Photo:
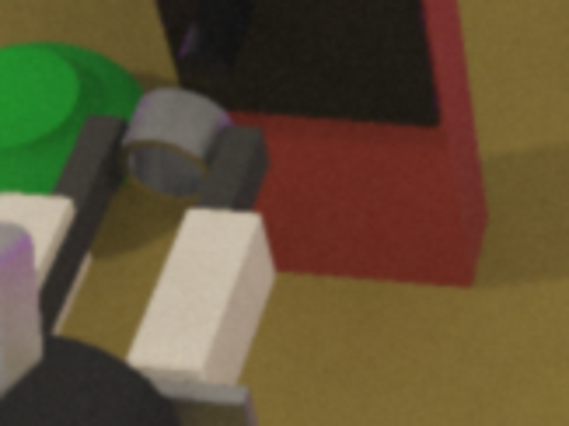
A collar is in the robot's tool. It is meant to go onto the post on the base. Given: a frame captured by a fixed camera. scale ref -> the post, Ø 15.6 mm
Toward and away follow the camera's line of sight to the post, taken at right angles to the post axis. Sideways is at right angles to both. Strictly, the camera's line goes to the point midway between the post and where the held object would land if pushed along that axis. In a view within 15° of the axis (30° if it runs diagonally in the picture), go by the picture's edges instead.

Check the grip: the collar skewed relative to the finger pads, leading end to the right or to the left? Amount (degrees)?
Right, 3 degrees
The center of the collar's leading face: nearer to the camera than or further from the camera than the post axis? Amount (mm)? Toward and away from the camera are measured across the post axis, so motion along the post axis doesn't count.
Further, 5 mm
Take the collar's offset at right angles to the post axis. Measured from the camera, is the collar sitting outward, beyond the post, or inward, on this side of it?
Outward
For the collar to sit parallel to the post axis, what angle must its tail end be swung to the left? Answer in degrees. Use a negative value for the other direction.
-3
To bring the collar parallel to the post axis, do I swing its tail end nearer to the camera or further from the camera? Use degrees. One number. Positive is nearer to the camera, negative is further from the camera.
+3
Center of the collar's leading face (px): (187, 121)
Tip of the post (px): (203, 70)
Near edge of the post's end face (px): (209, 54)
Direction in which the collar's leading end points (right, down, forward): [0.18, -0.80, 0.57]
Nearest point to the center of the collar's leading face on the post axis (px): (189, 110)
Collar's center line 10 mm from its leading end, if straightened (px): (178, 147)
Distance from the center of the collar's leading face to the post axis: 5 mm
